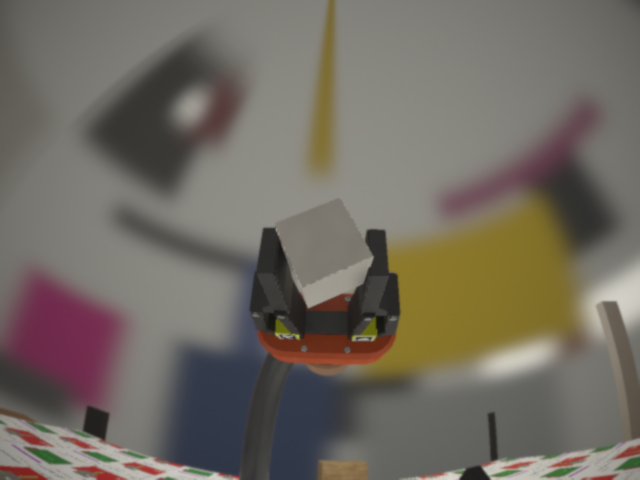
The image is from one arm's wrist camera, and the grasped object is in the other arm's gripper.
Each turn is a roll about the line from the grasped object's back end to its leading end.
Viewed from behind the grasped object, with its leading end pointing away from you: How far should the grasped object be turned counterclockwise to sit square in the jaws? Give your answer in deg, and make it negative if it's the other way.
26
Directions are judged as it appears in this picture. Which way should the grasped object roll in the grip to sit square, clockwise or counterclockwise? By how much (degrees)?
26° clockwise
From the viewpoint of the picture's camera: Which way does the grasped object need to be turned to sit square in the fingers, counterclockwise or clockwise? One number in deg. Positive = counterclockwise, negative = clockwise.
-26
